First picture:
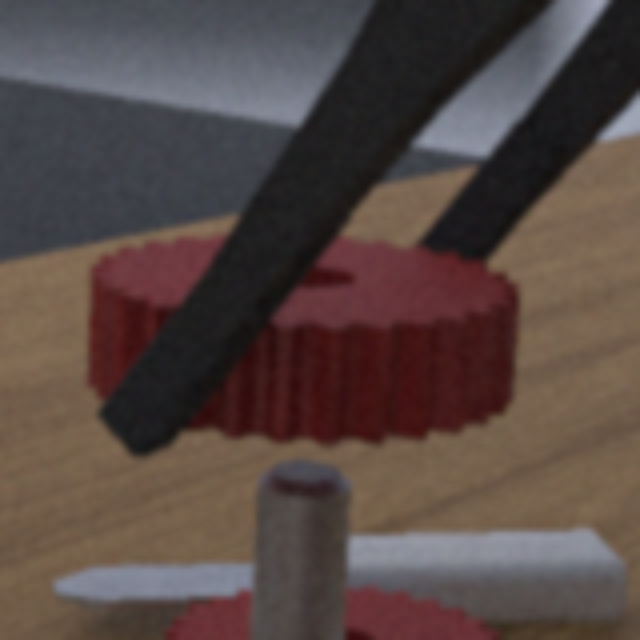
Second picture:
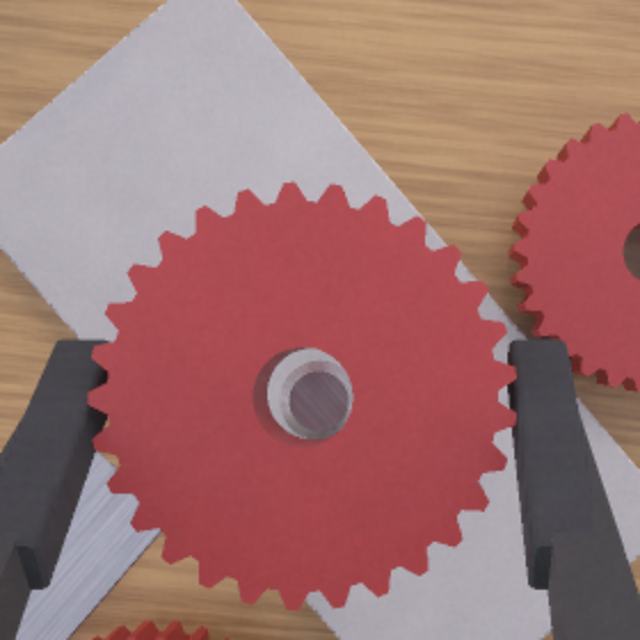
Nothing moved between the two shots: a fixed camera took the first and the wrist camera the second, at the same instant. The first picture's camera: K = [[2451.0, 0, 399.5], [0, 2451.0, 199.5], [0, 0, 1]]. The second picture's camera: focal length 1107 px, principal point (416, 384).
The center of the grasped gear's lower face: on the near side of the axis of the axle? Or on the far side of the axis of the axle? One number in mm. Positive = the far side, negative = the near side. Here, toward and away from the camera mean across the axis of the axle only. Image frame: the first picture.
0.8
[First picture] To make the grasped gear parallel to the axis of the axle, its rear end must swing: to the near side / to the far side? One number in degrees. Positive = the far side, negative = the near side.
0
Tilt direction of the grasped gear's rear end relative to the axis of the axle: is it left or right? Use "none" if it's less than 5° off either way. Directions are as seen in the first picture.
none
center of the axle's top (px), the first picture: (305, 470)
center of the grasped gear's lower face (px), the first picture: (300, 385)
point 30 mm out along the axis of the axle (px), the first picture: (317, 249)
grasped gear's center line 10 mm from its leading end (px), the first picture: (304, 311)
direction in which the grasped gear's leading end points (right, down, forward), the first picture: [-0.06, 0.98, 0.18]
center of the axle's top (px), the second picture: (318, 401)
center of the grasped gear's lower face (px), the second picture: (312, 393)
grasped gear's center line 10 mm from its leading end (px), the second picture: (306, 396)
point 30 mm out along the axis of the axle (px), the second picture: (298, 410)
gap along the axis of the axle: 11.4 mm
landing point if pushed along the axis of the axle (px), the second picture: (319, 391)
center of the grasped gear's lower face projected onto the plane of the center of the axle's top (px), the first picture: (296, 468)
